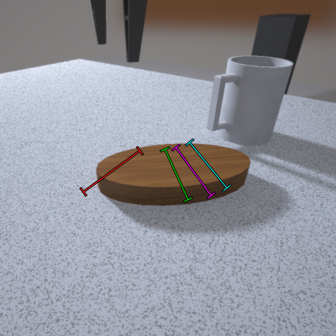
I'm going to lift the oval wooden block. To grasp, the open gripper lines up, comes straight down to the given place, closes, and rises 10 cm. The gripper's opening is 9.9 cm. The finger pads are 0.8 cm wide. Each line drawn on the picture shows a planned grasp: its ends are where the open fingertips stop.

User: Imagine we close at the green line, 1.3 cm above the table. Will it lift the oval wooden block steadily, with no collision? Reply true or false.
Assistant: true
